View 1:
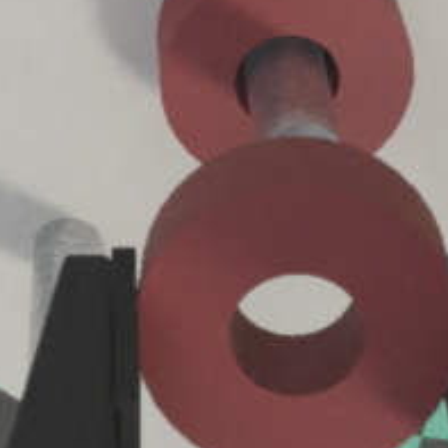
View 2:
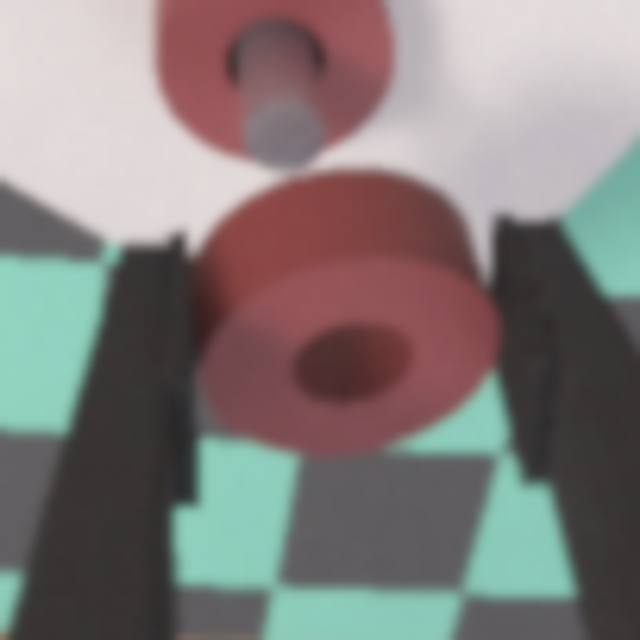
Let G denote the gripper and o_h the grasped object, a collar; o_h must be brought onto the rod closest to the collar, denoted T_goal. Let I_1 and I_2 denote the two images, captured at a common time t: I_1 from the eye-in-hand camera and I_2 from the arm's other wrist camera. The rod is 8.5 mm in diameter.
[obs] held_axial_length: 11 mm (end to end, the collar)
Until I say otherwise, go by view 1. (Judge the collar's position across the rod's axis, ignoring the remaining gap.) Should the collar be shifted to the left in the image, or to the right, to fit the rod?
It should be shifted to the right.
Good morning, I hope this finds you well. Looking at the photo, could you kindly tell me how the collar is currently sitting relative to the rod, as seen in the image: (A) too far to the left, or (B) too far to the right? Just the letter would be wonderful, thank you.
A
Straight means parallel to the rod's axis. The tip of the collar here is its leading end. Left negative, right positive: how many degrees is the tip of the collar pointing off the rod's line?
2°
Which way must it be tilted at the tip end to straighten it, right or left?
left
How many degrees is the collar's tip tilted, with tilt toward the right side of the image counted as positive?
2°
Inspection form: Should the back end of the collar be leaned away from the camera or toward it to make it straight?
The back end should be leaned 11° away from the camera.
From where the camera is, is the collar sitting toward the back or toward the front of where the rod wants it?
front
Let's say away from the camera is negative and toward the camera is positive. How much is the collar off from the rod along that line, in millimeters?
+1.8 mm
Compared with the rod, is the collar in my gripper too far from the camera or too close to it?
It's too close to the camera.
